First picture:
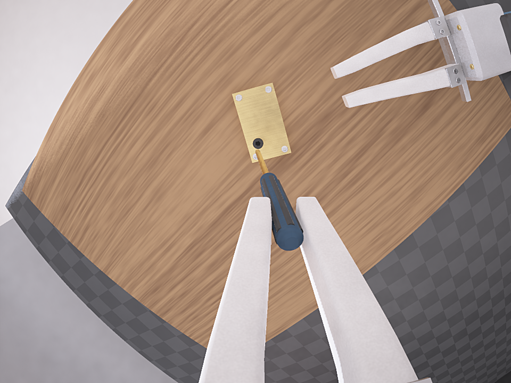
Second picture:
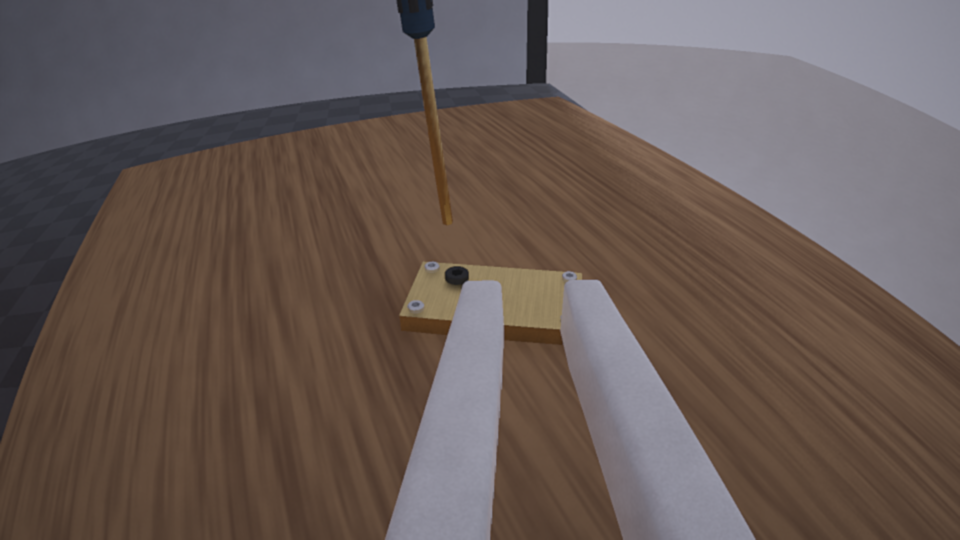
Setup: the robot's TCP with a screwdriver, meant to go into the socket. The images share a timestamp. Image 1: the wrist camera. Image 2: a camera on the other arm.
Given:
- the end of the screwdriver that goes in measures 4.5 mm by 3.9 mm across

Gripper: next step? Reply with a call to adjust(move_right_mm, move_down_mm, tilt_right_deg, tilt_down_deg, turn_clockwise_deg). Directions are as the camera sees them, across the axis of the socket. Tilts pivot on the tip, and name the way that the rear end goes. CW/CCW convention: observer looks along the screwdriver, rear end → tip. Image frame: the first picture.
adjust(-0.5, -3.0, -7, -2, 2)
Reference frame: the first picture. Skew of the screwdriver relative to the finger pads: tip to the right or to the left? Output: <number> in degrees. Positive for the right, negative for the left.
-5
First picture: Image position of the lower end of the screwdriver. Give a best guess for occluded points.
[257, 151]
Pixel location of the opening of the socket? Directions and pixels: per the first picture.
[257, 143]
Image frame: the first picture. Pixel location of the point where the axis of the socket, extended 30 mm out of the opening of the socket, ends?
[256, 149]
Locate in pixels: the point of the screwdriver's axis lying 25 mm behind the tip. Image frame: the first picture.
[260, 158]
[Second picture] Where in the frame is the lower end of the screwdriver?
[447, 222]
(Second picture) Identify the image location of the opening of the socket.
[456, 271]
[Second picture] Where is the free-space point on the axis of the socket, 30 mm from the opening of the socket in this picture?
[454, 209]
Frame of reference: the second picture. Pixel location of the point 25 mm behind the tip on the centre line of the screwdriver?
[439, 169]
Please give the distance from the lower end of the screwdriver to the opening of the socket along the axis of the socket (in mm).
24
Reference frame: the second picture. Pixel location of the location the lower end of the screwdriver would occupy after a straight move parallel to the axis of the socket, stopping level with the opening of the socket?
[450, 271]
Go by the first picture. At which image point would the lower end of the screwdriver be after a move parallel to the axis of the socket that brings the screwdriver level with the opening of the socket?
[258, 146]
